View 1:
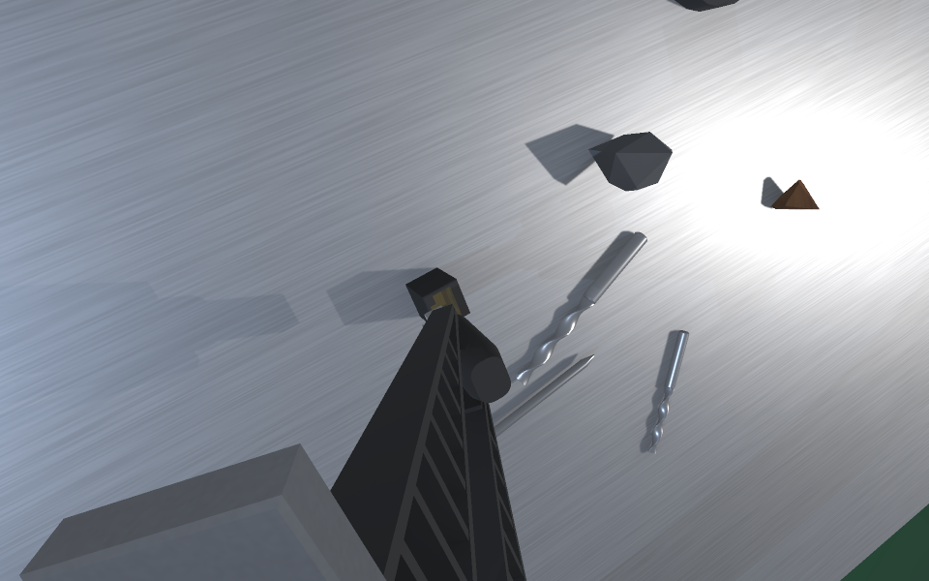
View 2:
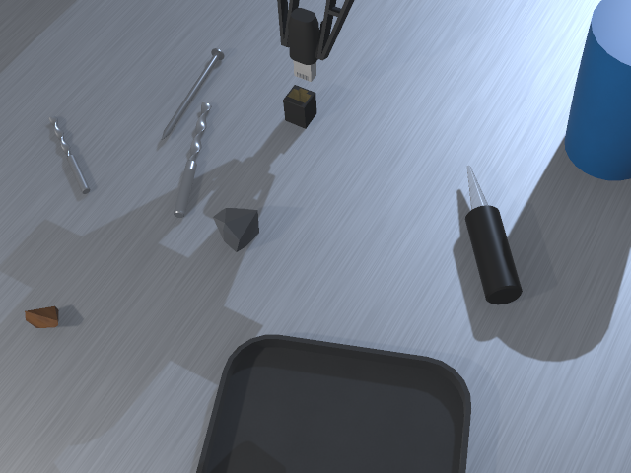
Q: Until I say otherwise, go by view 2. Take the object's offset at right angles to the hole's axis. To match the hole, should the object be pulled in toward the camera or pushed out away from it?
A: Pulled in

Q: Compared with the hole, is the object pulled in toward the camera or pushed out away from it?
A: Pushed out

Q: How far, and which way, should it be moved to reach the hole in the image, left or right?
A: 5 mm left

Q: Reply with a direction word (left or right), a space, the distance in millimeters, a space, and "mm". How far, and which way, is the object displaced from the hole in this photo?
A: right 5 mm

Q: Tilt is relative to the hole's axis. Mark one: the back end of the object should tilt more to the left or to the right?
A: left

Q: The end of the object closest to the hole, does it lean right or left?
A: It leans left.

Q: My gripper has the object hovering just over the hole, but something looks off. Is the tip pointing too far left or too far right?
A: Too far left.

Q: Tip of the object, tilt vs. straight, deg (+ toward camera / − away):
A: 3°

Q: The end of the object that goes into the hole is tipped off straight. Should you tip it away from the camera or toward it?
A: away
